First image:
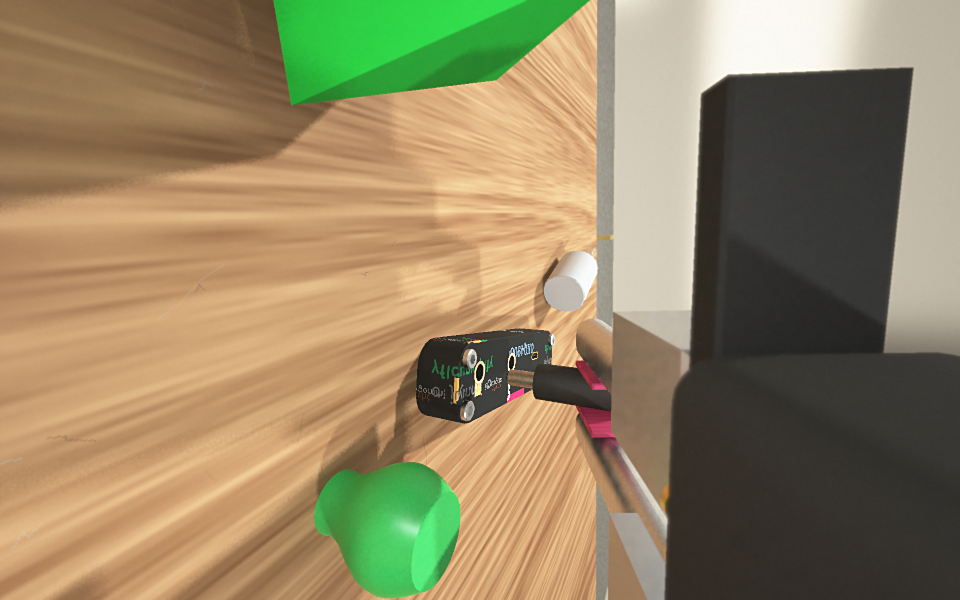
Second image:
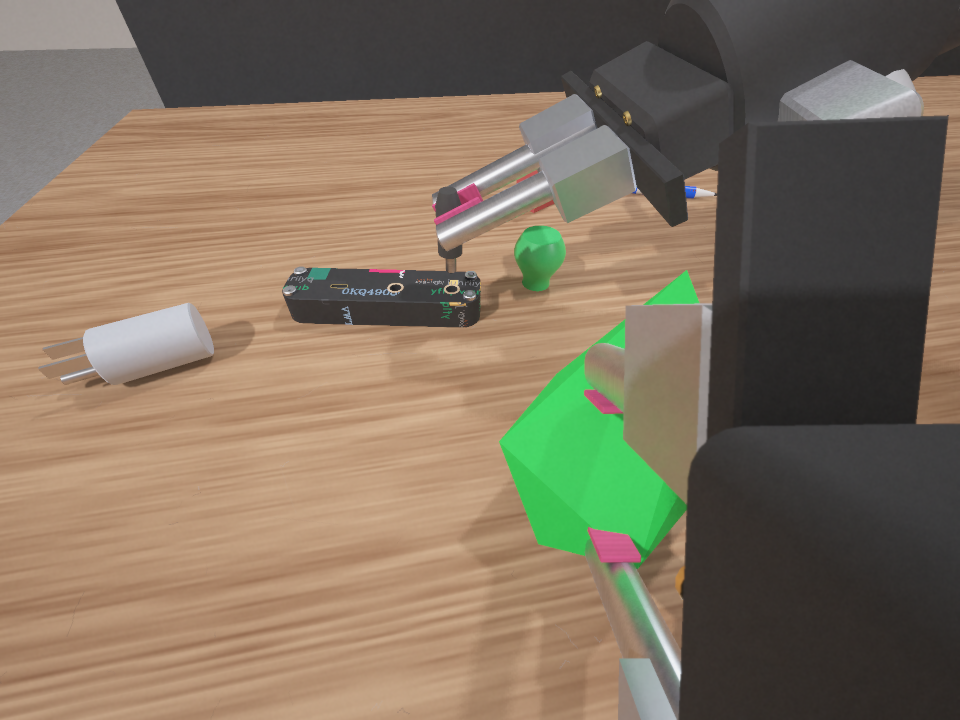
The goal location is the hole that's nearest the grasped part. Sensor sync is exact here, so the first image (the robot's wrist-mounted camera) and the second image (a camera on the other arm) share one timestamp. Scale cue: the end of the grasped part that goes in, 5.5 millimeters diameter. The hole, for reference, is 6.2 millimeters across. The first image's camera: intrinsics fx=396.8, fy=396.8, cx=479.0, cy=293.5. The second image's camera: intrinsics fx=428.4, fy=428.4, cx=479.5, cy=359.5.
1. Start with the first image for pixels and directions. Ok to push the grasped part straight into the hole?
Yes. It's lined up and straight, so push it straight in.
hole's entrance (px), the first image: [479, 372]
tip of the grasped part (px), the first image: [508, 376]
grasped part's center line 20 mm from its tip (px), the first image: [565, 384]
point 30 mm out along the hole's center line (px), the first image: [561, 384]
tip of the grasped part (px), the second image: [451, 271]
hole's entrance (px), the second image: [451, 289]
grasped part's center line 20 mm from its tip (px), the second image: [449, 235]
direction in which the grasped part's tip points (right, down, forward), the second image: [-0.01, 0.69, 0.72]
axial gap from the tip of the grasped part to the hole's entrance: 11.3 mm
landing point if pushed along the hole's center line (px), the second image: [452, 289]
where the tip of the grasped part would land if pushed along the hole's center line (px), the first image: [479, 372]
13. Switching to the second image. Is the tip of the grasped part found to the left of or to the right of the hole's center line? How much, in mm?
0.1 mm right
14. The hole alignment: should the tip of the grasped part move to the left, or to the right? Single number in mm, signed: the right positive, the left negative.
-0.1
